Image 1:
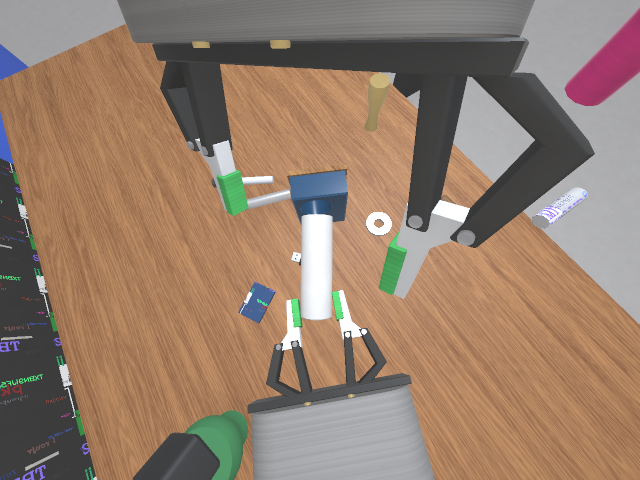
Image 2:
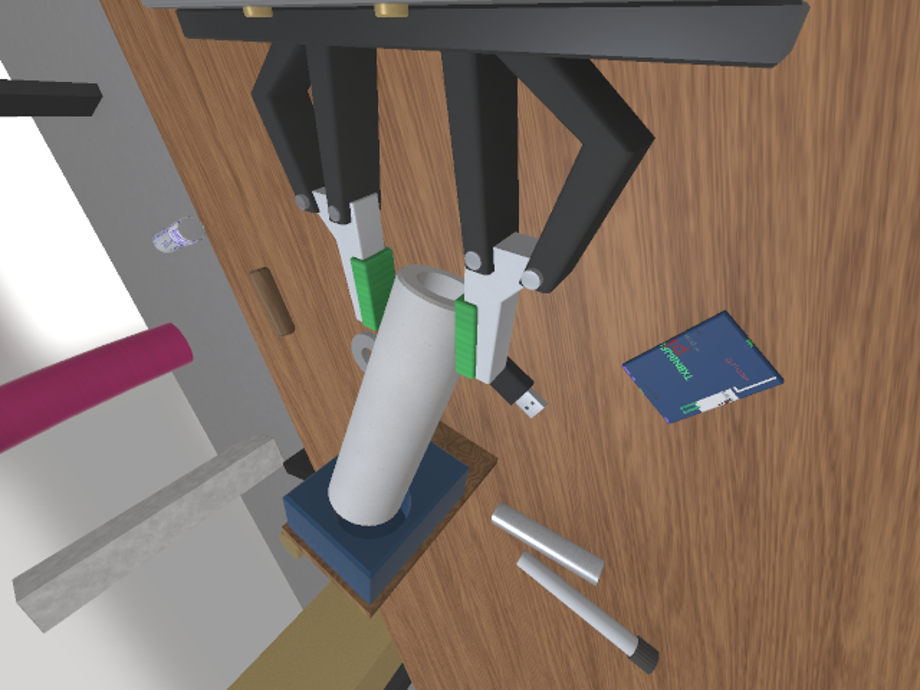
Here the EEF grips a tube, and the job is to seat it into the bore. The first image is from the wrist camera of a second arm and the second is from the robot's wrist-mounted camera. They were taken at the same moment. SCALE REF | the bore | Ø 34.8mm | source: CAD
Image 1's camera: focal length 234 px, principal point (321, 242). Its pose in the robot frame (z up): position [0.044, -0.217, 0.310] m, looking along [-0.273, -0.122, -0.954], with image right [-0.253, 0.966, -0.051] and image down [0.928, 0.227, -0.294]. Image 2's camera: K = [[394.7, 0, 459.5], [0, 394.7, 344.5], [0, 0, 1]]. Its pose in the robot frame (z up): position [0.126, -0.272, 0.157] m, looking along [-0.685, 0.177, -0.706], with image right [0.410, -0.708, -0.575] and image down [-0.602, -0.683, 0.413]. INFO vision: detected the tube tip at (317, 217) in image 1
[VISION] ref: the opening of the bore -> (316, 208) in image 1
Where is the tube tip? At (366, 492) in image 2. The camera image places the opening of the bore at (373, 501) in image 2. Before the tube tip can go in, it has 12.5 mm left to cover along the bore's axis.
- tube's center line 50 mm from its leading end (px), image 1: (316, 265)
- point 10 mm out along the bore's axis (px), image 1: (317, 216)
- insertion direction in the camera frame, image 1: [-0.10, -0.95, 0.30]
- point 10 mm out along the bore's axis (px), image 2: (373, 489)
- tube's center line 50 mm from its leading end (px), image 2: (399, 405)
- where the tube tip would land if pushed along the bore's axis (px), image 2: (366, 508)
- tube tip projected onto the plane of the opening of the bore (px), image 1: (315, 206)
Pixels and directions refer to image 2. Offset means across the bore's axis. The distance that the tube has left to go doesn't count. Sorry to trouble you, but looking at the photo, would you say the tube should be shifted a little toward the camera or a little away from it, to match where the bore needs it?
away
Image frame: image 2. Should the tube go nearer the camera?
No
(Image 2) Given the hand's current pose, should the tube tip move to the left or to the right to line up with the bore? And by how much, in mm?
right, 3.0 mm
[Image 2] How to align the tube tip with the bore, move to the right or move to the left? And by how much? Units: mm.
right, 3.0 mm
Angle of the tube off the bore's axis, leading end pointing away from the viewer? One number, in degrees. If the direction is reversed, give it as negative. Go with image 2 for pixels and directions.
-5
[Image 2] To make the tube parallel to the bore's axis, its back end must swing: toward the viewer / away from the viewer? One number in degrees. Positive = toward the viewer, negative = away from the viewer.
5
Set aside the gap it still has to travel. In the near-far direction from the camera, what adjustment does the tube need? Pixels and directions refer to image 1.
Move it farther from the camera.
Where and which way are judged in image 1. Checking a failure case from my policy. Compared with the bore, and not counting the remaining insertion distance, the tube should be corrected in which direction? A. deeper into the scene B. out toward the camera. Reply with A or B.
A
